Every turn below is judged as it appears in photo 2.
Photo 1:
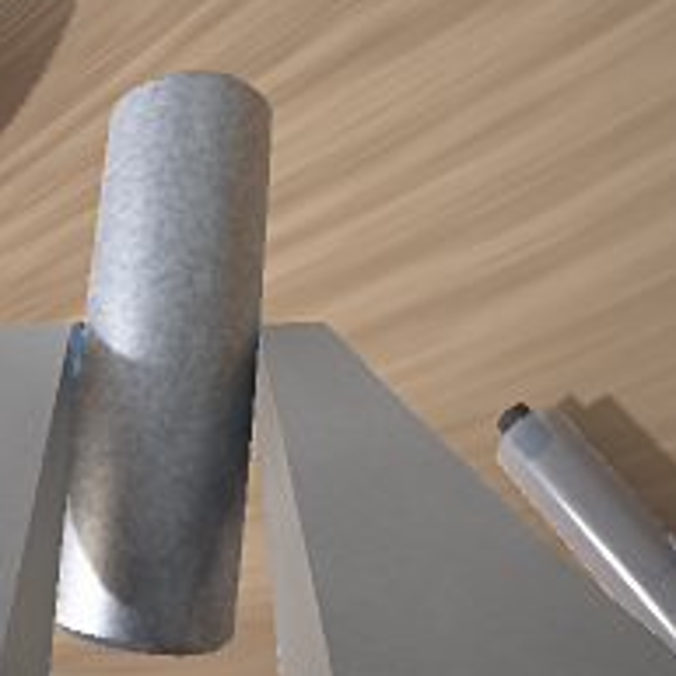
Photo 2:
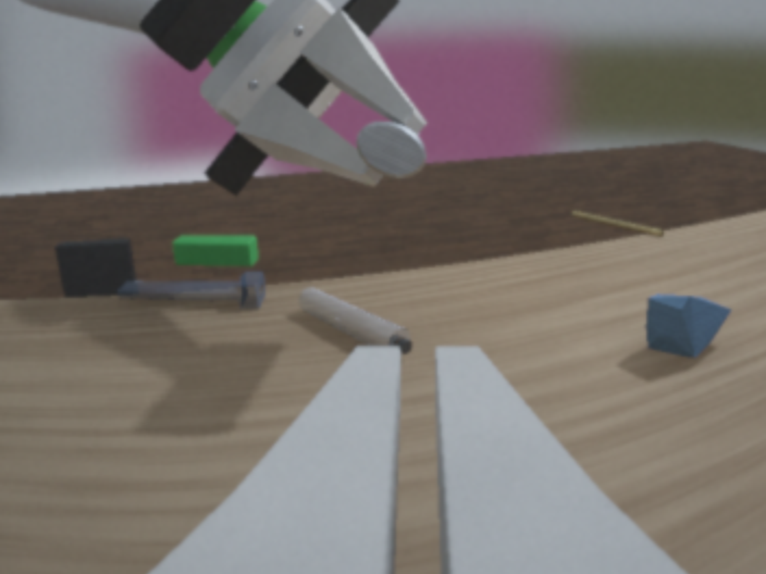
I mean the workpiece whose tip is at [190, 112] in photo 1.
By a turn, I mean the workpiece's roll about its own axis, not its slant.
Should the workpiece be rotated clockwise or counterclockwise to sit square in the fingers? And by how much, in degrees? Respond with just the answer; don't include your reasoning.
15.5° clockwise
